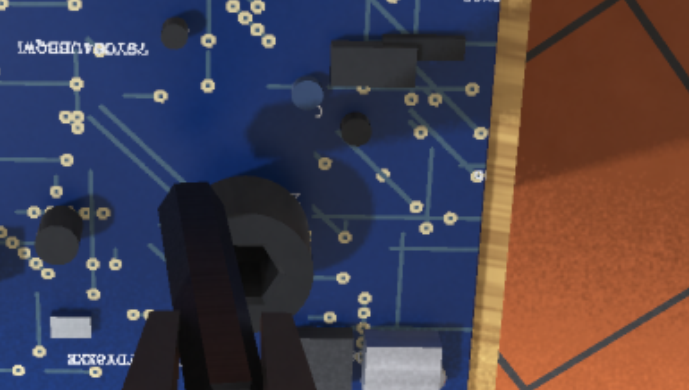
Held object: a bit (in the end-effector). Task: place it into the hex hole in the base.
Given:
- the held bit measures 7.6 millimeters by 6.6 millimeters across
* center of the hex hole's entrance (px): (245, 274)
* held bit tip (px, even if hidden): (190, 204)
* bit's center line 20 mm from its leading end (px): (211, 313)
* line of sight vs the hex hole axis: 30 degrees
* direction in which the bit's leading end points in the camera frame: [-0.11, -0.43, 0.90]
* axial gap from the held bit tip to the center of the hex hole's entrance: 1.8 mm
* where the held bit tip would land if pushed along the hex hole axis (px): (190, 197)
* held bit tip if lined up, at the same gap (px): (245, 281)
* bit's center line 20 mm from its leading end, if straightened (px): (184, 295)

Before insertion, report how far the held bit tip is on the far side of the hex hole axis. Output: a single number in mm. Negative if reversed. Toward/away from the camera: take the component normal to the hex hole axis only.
-9.8

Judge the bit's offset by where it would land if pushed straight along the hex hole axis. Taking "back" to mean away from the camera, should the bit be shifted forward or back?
back

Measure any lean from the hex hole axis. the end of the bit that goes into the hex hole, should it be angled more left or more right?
right

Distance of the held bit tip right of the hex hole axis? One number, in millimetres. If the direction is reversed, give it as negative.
-6.5

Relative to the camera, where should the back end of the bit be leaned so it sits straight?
Toward the camera
